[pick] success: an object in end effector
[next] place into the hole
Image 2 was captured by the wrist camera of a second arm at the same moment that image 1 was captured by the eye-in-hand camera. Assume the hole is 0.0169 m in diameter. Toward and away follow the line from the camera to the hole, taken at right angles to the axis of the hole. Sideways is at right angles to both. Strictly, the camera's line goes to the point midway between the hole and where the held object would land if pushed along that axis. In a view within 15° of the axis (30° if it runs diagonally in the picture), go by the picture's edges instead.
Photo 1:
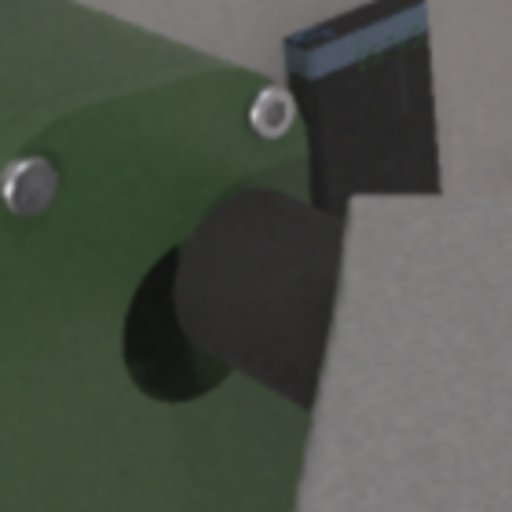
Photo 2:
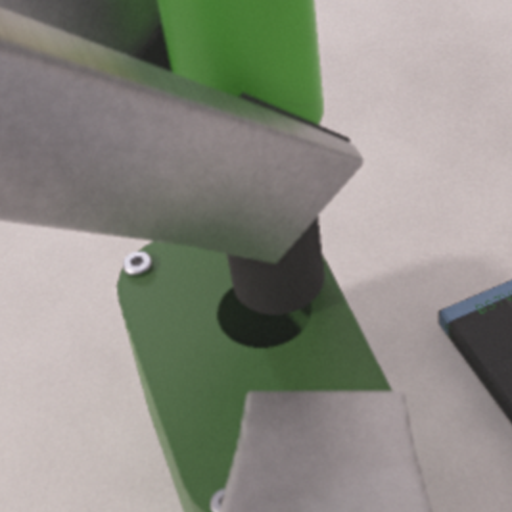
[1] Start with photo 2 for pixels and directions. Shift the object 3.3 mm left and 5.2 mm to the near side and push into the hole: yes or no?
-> Yes. It's already straight, so go ahead.
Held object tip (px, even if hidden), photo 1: (232, 264)
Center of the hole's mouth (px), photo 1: (194, 318)
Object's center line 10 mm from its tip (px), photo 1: (298, 299)
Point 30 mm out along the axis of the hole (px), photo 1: (409, 431)
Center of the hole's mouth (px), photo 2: (264, 311)
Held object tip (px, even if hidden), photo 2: (279, 285)
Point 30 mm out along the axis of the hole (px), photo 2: (247, 188)
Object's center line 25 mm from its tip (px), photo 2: (264, 186)
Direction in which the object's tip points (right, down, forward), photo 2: [0.07, 0.60, 0.80]
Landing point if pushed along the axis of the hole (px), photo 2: (279, 286)
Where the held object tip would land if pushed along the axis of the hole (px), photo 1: (230, 263)
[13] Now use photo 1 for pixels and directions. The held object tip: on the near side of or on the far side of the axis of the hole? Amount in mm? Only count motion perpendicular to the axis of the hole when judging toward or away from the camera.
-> Far side, 0.9 mm
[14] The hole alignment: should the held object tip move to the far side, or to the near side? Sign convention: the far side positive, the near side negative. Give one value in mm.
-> -0.9
